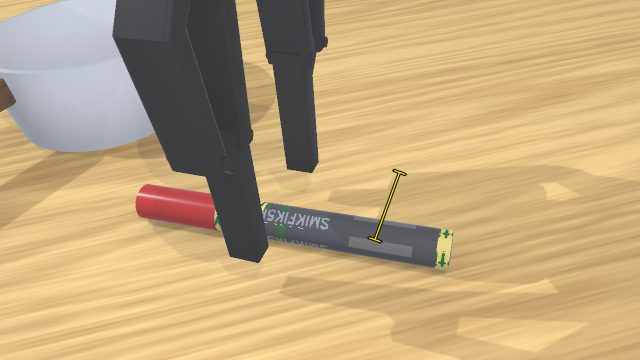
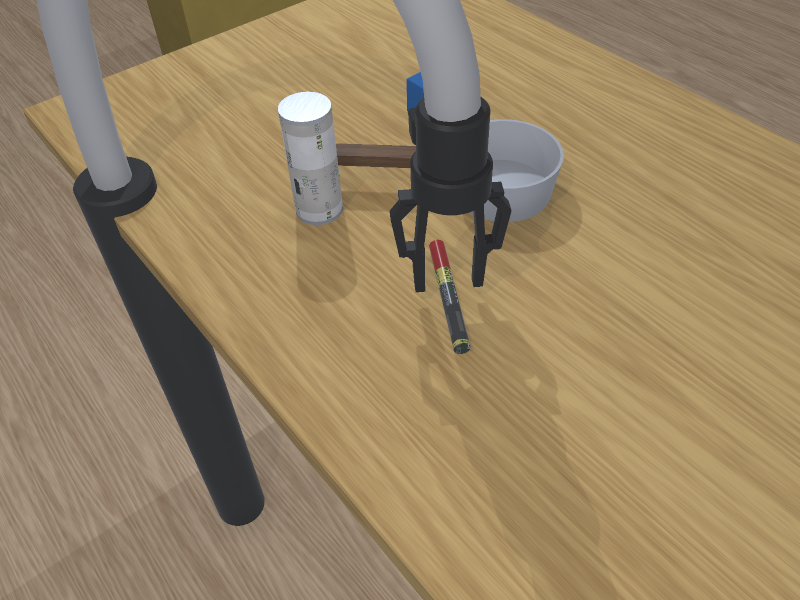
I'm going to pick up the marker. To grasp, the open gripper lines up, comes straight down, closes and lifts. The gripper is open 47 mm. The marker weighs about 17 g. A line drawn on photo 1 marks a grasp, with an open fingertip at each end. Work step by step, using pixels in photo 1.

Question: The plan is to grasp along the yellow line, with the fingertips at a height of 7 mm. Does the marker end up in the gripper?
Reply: Open fingertips: (374, 239) and (399, 172)
Way in: a finger hits the marker at (361, 223).
Answer: No
